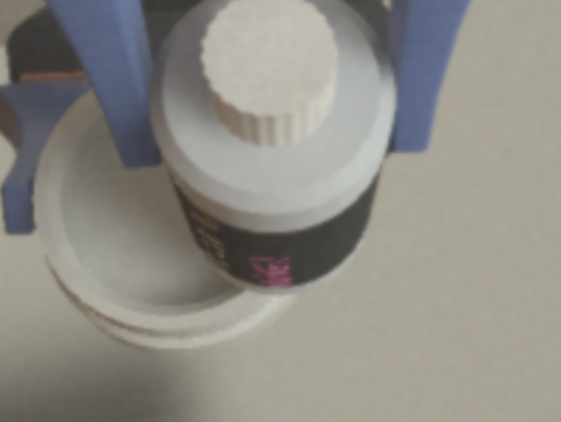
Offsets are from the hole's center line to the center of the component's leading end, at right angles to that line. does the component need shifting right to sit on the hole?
no

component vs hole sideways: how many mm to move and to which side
17.1 mm, left

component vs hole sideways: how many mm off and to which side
17.1 mm, right

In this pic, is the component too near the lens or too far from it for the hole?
Too near

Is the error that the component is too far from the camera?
No

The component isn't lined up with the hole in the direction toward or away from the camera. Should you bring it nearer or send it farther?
Farther
